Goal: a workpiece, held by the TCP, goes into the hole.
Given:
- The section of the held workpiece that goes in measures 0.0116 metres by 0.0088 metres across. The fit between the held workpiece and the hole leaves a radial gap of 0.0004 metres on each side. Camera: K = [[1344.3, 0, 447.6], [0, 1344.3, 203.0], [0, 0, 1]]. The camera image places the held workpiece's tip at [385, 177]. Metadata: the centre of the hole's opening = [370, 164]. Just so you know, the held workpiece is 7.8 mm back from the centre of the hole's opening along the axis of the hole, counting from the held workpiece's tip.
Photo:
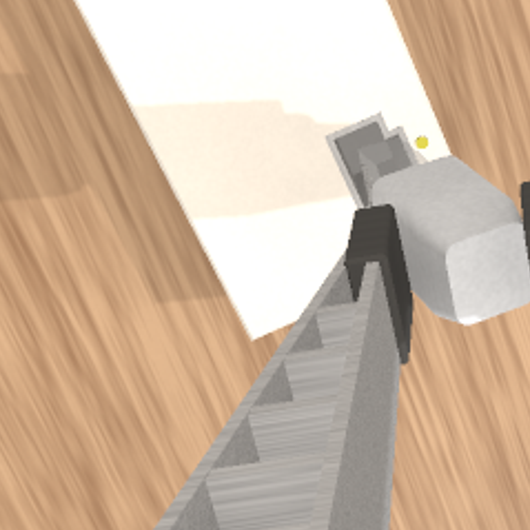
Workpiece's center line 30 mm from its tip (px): [464, 249]
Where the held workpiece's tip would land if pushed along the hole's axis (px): [378, 160]

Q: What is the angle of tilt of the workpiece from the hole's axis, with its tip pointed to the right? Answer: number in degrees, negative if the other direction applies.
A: -12

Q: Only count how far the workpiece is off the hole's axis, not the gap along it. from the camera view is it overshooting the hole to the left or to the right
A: to the right

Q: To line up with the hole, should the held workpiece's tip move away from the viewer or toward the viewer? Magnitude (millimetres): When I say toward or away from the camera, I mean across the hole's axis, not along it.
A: Away, 0.1 mm

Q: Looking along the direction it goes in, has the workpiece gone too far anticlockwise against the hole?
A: No

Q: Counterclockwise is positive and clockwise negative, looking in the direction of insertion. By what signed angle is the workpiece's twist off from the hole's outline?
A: -11°
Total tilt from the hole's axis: 12 degrees
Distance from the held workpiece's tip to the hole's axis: 1.3 mm
